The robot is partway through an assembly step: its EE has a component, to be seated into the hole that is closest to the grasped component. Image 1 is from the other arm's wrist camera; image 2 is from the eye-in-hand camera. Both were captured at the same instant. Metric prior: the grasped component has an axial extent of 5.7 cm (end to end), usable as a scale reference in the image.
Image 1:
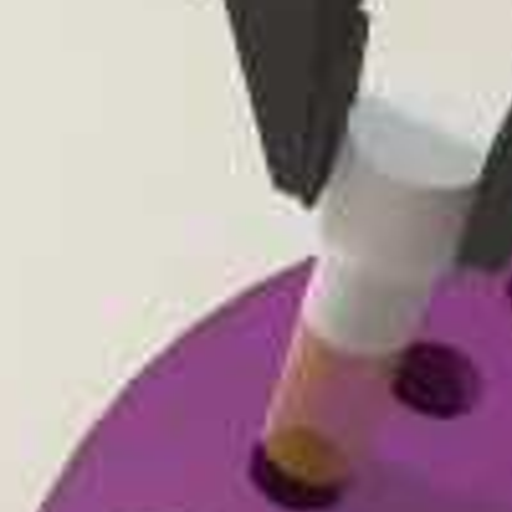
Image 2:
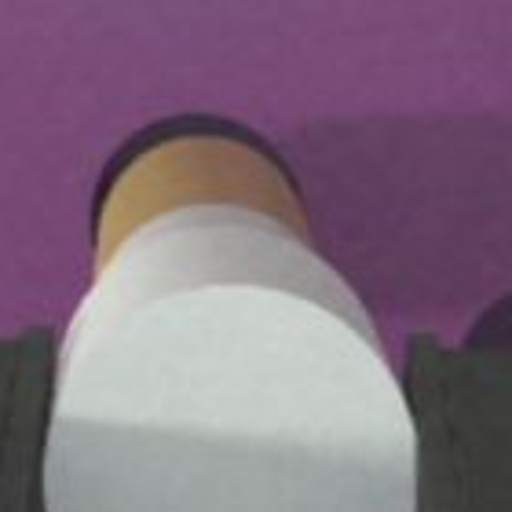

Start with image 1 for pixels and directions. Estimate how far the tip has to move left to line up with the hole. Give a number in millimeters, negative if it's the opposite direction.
0.5
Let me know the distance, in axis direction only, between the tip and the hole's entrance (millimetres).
5.9
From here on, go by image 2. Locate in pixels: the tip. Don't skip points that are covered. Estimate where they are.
(201, 237)
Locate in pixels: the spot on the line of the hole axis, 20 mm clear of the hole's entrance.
(191, 285)
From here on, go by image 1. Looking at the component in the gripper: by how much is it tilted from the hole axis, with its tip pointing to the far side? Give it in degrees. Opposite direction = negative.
-1
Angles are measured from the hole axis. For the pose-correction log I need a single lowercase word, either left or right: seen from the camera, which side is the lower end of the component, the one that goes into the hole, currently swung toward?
left
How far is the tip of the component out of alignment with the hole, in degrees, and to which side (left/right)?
2 degrees, left
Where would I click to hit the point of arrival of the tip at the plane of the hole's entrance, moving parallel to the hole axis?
(303, 470)
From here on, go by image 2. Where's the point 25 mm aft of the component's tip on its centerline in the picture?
(211, 317)
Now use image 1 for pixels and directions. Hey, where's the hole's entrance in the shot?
(300, 469)
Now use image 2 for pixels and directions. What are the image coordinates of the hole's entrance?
(196, 220)
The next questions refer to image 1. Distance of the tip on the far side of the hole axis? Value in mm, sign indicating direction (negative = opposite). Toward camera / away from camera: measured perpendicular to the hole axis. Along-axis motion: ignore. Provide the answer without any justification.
0.0
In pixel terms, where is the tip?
(310, 446)
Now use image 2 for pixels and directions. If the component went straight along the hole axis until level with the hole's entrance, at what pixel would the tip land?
(203, 220)
